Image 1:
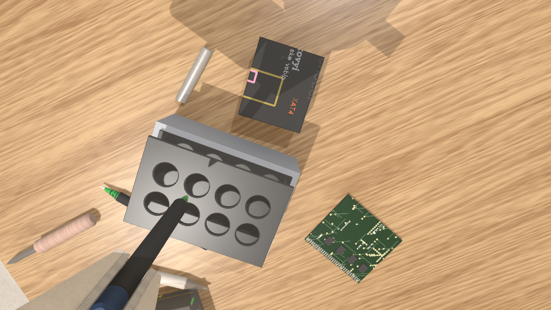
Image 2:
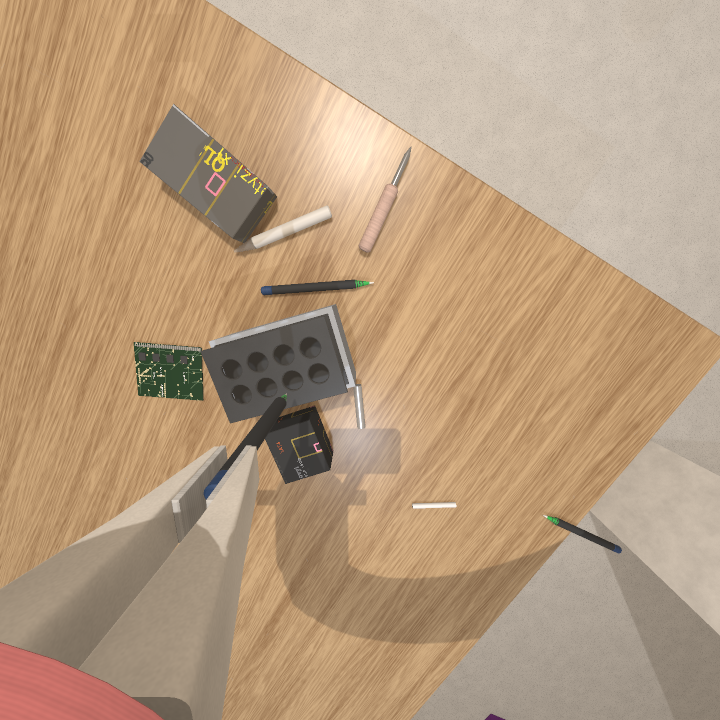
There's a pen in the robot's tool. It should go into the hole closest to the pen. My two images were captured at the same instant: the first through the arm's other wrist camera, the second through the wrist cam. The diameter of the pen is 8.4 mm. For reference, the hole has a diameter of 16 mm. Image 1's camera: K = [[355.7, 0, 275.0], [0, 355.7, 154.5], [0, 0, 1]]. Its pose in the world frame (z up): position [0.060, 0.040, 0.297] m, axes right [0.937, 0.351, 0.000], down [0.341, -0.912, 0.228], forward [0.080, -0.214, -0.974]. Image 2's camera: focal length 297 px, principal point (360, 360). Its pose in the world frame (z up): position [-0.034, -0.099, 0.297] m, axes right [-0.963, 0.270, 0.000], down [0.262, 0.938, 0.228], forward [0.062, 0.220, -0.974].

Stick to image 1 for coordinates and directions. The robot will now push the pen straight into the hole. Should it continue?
Yes. It's lined up and straight, so slide it straight in.
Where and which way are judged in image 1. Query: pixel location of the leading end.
(187, 194)
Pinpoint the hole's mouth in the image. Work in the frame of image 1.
(196, 185)
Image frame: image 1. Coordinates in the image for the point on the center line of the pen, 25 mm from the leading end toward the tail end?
(176, 211)
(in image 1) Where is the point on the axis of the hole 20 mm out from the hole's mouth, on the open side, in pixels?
(189, 196)
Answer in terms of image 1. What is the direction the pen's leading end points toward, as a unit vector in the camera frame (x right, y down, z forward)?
[0.00, -0.23, 0.97]
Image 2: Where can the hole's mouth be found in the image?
(292, 380)
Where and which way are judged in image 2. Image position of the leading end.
(286, 394)
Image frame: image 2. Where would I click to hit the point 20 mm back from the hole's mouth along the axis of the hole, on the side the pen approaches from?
(286, 389)
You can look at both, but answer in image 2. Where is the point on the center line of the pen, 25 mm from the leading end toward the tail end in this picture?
(277, 407)
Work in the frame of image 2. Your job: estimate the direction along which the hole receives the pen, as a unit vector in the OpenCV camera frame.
[0.00, -0.23, 0.97]
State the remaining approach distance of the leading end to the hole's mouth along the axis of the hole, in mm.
25 mm
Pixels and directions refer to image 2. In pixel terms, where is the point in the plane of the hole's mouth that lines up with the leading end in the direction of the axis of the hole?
(294, 383)
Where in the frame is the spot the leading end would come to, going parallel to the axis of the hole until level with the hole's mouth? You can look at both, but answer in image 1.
(196, 182)
